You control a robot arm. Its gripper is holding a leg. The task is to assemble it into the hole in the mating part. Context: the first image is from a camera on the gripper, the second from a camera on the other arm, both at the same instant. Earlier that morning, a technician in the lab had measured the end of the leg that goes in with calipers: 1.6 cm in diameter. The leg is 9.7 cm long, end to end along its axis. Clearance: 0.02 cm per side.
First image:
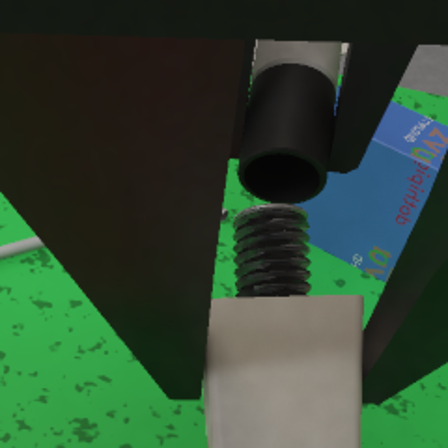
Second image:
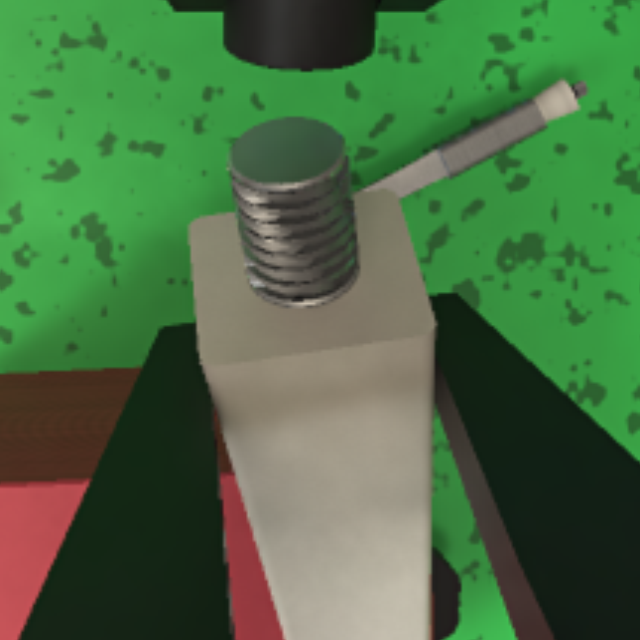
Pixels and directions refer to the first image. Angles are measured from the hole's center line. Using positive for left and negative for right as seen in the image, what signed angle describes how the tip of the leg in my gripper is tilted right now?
10°

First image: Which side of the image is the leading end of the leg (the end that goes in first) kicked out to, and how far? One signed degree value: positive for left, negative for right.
10°

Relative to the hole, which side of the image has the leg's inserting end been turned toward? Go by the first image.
Left

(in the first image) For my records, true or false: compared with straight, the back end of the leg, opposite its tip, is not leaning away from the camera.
False

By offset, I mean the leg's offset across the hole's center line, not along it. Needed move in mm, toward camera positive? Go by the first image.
-4 mm

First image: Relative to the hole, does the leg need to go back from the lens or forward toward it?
Back from the lens, 4 mm.

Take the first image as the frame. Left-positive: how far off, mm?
1 mm

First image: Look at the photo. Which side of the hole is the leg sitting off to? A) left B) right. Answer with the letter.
A

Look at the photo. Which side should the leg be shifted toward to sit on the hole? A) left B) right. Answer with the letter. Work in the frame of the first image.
B
